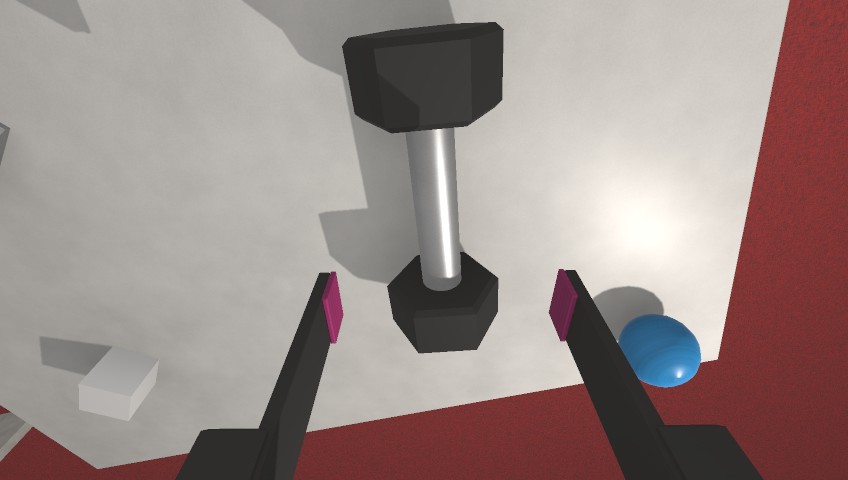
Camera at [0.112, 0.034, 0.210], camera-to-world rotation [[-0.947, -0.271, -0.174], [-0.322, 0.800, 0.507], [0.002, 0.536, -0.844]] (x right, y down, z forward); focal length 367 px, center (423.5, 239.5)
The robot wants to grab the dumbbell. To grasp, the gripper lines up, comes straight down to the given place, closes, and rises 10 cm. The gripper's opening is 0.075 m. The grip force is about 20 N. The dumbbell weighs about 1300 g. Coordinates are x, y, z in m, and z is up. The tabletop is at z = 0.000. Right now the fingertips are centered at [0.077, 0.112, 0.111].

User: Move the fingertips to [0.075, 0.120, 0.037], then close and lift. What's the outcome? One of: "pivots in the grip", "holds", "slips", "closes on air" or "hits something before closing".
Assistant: slips

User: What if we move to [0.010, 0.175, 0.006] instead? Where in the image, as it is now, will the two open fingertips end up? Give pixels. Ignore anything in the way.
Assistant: [442, 283] and [548, 282]

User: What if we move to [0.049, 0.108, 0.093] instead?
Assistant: [420, 273] and [607, 271]
